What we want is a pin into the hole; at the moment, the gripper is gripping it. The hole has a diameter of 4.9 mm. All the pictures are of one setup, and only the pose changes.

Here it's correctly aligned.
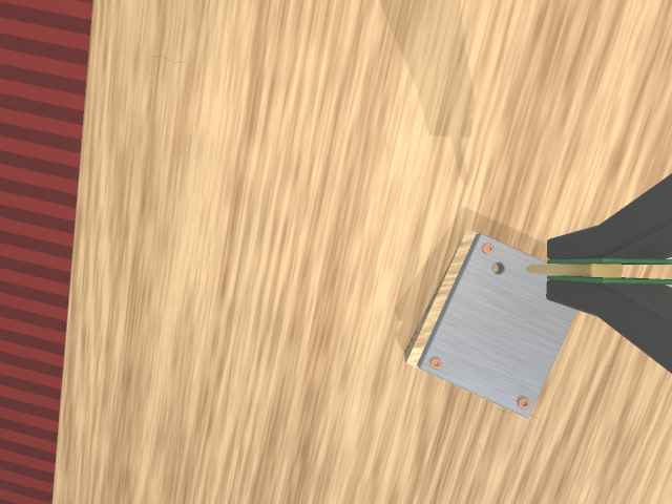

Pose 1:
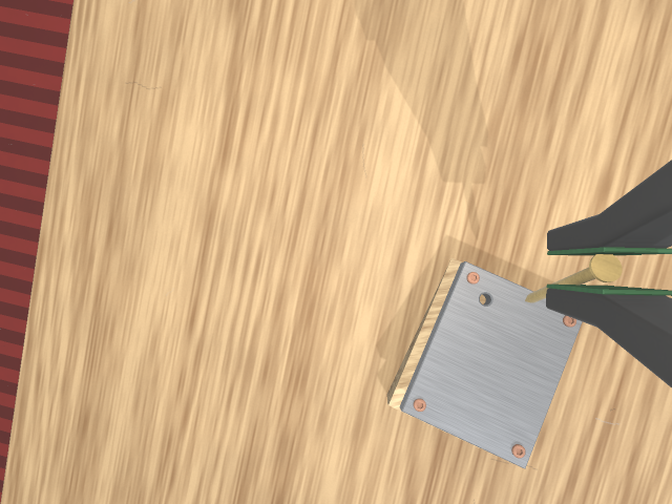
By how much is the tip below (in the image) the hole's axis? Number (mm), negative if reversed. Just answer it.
2
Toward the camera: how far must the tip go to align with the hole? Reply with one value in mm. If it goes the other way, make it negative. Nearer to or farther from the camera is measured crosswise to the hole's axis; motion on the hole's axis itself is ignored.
10
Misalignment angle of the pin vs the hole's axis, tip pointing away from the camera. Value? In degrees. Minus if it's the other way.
-1
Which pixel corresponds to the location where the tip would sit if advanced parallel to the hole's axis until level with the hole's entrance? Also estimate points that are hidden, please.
(509, 301)

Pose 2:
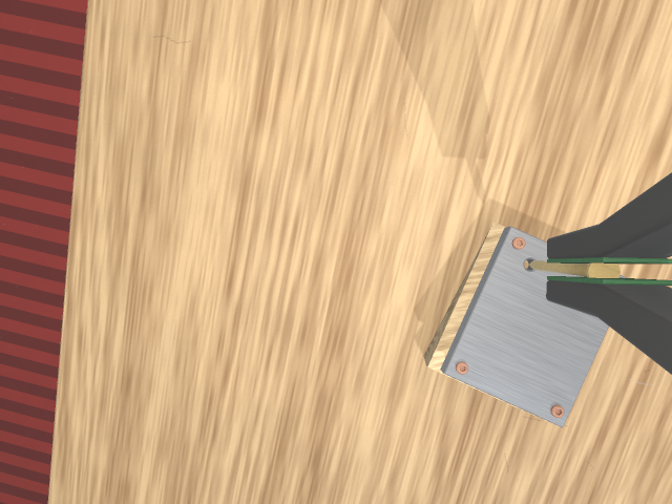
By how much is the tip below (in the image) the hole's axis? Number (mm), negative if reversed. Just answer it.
0
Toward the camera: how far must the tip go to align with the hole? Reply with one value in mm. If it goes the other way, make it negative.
-6
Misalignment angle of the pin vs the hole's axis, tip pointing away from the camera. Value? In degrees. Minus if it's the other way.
2
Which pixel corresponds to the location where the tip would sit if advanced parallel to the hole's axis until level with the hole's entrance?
(515, 264)

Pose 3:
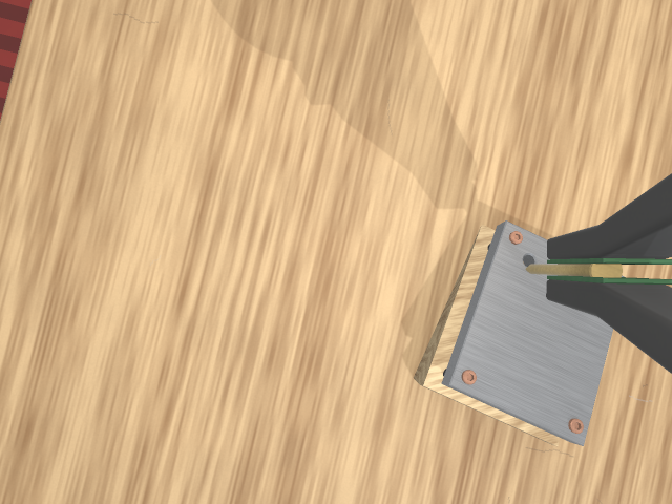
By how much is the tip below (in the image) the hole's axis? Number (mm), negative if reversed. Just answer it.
3
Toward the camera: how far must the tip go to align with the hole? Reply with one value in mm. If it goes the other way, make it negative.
-3
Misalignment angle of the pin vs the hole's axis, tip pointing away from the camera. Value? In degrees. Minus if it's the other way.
13
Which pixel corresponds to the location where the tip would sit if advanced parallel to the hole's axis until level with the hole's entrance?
(525, 269)

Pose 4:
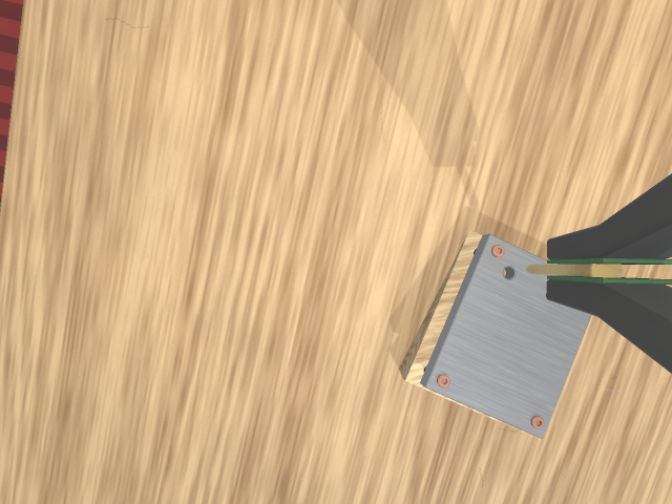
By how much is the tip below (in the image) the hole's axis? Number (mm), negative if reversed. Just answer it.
-1
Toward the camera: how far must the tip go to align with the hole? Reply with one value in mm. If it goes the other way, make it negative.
1
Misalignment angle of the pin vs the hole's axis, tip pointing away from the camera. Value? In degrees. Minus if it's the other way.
7
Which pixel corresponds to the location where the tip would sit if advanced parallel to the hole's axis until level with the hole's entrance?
(511, 269)
